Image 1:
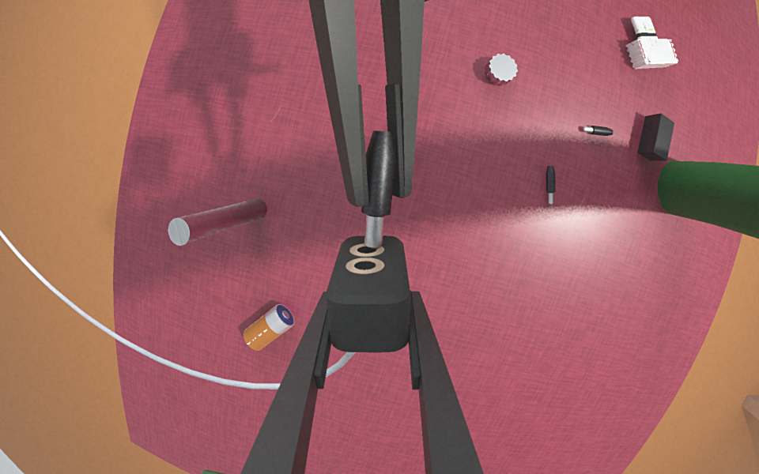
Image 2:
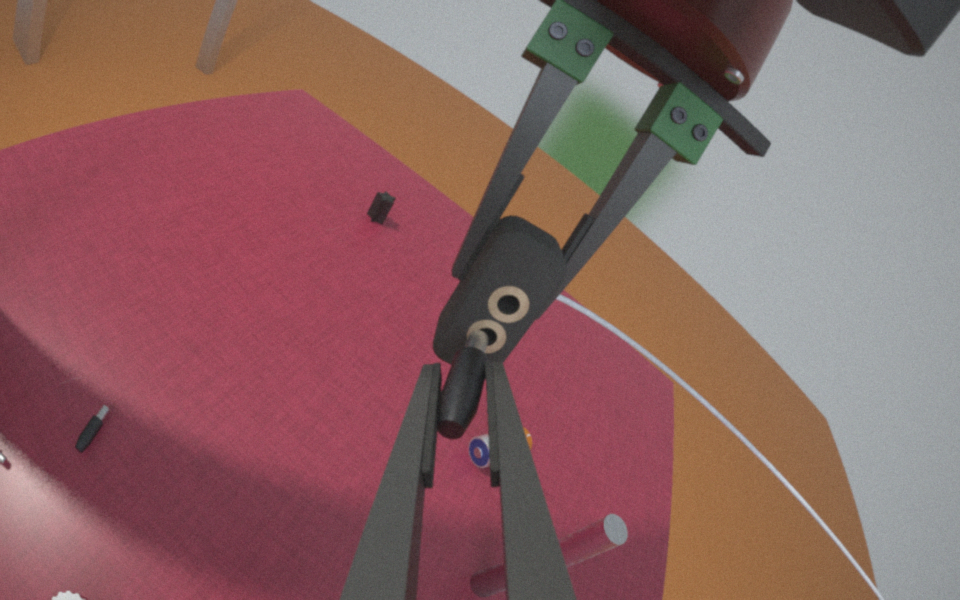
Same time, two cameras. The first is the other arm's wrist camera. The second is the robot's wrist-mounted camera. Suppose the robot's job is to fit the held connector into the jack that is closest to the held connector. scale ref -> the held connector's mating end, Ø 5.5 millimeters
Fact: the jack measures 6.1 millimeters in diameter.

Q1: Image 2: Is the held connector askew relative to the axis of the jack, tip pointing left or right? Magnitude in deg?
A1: 7.1 deg right
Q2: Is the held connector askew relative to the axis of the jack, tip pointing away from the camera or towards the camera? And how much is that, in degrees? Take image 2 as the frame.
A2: 1.4 deg towards
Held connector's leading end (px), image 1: (372, 247)
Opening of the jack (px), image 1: (366, 249)
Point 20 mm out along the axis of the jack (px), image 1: (365, 185)
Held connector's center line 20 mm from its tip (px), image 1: (378, 183)
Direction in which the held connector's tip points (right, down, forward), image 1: [-0.09, 0.96, 0.26]
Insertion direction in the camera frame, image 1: [0.01, 0.94, 0.34]
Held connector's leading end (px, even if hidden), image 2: (478, 337)
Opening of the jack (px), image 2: (486, 336)
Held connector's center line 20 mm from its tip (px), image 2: (464, 383)
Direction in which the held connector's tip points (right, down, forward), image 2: [0.16, -0.47, 0.87]
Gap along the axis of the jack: 0.4 mm
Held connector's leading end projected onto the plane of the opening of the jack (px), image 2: (478, 336)
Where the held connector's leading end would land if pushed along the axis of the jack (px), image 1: (372, 248)
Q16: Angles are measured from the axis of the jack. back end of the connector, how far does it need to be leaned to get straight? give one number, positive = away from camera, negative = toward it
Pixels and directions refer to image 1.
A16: -4.2°
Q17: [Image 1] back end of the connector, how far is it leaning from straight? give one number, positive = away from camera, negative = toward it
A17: +4.2°
